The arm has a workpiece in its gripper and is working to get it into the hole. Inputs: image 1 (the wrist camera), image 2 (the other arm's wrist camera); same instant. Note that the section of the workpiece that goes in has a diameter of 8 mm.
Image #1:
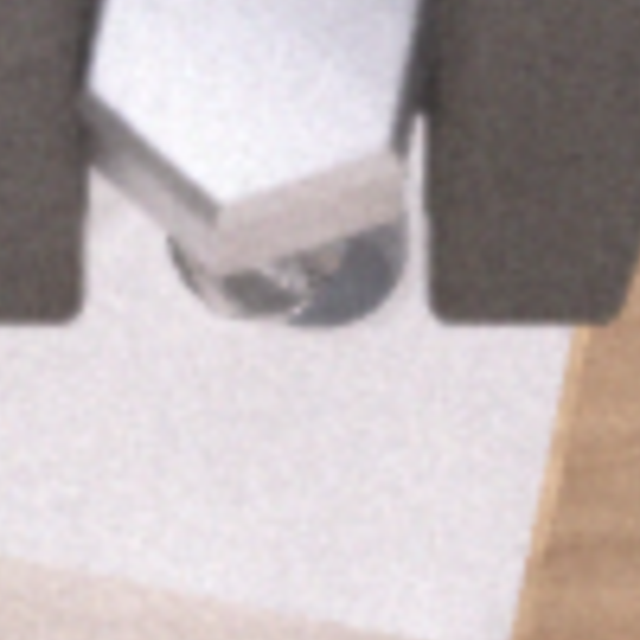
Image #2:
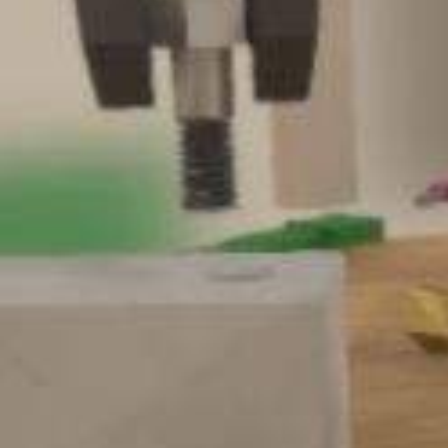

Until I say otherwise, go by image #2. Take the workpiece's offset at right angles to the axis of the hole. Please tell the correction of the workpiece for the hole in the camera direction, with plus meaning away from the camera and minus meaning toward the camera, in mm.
+2.9 mm
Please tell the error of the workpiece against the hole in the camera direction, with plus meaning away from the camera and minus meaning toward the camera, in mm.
-2.9 mm
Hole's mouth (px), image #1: (318, 231)
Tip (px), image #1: (255, 238)
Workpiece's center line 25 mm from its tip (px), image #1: (255, 55)
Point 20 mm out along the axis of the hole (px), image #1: (328, 99)
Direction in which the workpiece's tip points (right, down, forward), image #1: [0.00, 0.03, 1.00]
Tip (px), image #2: (210, 209)
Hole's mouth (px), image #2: (236, 273)
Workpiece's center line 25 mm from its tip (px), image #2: (198, 7)
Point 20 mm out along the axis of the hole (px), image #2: (228, 121)
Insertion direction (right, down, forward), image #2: [0.04, 0.97, 0.26]
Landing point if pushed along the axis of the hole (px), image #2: (214, 278)
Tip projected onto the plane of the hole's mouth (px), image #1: (255, 290)
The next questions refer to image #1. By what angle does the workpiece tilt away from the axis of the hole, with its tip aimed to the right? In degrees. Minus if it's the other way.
0
